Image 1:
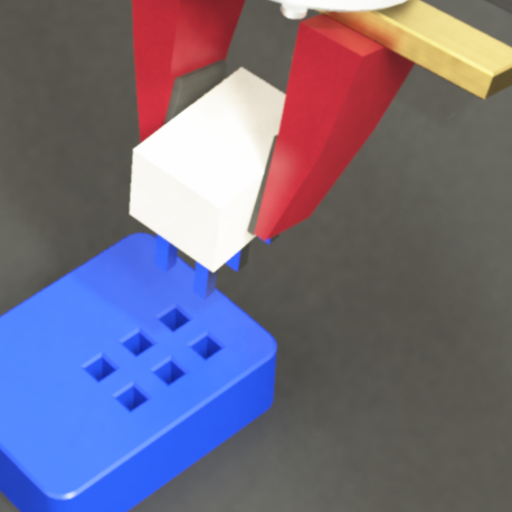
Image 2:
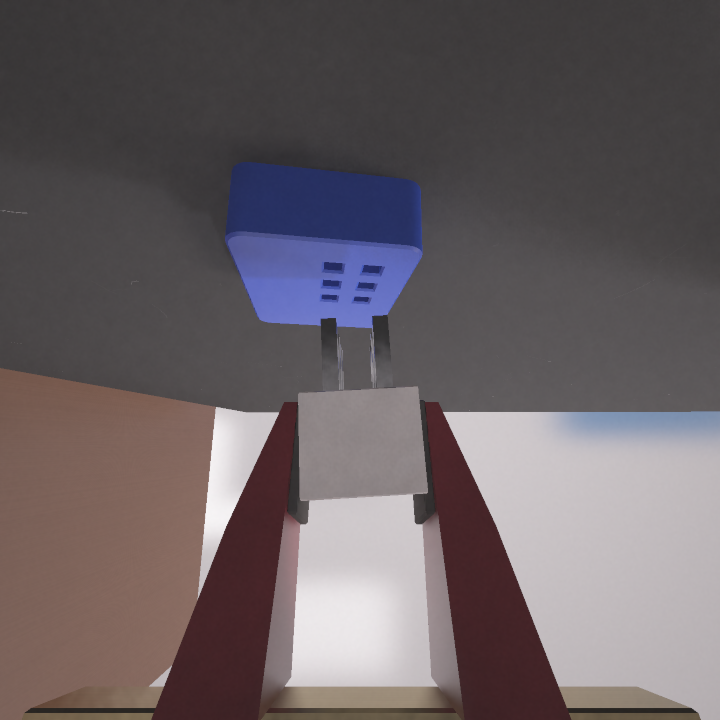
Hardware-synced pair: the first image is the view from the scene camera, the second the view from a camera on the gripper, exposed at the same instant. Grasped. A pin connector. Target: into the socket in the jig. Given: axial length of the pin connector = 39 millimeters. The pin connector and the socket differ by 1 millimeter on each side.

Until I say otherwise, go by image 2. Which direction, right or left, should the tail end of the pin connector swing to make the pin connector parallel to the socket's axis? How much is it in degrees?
4° left
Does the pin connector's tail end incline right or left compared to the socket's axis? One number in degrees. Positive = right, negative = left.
4
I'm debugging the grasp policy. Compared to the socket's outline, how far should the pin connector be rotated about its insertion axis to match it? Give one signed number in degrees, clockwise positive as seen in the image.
8°
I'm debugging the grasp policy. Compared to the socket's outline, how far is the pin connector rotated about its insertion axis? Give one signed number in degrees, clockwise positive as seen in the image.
-8°
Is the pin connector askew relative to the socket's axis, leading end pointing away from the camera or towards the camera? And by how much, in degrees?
2° away
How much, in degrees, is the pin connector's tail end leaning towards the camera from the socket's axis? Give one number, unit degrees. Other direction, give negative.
2
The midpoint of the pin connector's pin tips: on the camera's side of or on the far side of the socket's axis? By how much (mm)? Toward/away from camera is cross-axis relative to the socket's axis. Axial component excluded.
20.5 mm to the camera's side
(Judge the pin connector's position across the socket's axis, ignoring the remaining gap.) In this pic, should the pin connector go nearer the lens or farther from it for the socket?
Farther
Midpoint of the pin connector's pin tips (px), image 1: (217, 250)
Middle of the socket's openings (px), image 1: (153, 356)
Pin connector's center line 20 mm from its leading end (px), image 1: (224, 193)
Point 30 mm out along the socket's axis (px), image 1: (151, 274)
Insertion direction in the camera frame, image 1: [0.02, 0.65, 0.76]
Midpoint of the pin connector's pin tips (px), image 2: (355, 335)
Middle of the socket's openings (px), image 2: (348, 285)
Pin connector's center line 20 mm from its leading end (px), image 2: (359, 409)
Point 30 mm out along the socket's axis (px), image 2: (346, 372)
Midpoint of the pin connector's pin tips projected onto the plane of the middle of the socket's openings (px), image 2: (356, 255)
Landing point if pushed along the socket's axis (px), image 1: (216, 314)
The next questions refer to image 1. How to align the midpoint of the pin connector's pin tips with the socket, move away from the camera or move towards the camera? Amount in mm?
13.5 mm towards
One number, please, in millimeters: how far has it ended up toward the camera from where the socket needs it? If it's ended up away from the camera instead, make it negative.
-13.5 mm
